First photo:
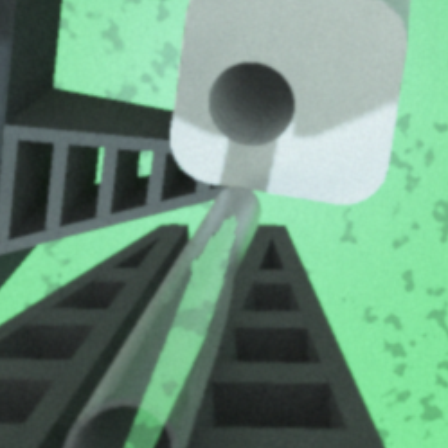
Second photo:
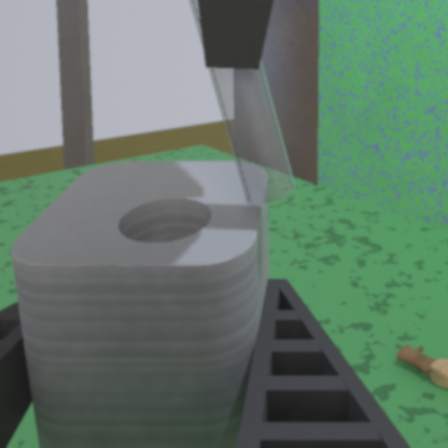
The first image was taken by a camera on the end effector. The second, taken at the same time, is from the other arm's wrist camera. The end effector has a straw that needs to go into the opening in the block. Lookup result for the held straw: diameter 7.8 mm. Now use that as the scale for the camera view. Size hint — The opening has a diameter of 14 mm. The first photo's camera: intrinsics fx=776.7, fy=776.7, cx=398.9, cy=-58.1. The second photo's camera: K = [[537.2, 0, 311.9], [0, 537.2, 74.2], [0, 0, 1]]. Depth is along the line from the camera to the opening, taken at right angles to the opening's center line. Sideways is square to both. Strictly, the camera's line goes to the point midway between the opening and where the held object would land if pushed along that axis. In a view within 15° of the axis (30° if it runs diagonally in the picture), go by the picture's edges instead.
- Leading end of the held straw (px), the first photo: [236, 211]
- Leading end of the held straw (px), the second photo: [271, 193]
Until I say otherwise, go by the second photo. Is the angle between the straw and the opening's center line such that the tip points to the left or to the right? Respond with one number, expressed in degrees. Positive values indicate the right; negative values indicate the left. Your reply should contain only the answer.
13
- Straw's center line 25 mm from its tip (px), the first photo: [214, 259]
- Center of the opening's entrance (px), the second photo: [166, 218]
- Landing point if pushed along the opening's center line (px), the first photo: [242, 200]
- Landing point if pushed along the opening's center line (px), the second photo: [271, 216]
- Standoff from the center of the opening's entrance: 4 mm
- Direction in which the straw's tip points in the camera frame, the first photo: [-0.10, 0.10, 0.99]
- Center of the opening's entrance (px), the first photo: [251, 104]
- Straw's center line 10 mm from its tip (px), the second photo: [253, 132]
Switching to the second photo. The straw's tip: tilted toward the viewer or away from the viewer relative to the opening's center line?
Toward
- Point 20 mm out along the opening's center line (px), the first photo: [219, 154]
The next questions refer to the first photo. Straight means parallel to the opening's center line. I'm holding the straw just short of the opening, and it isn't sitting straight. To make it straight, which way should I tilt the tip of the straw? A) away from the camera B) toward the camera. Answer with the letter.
B
